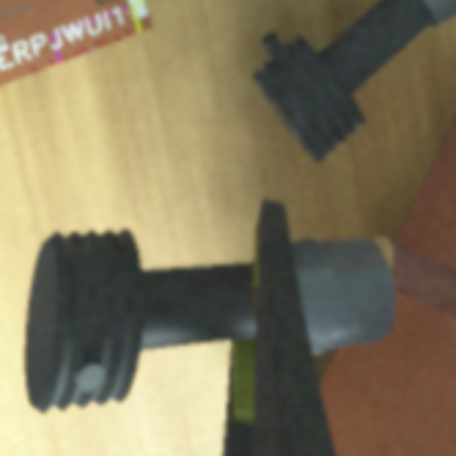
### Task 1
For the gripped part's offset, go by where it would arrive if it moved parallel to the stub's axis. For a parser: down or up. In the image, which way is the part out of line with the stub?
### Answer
down
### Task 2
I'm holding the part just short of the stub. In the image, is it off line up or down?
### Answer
down
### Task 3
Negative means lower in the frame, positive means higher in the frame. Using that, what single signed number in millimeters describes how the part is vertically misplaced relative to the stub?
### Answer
-5 mm
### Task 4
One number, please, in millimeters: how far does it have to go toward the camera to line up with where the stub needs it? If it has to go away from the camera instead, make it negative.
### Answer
-4 mm
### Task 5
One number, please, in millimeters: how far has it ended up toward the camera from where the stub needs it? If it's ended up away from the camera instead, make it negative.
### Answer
+4 mm
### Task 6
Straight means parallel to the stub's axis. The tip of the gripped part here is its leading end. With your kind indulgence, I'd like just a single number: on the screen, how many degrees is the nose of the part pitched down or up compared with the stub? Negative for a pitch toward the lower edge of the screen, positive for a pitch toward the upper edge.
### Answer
+20.0°
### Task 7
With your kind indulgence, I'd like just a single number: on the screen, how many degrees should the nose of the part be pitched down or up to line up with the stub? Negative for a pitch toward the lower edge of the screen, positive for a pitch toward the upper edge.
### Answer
-20.0°
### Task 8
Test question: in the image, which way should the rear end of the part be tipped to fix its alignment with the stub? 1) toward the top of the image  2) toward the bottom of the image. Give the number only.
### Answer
1
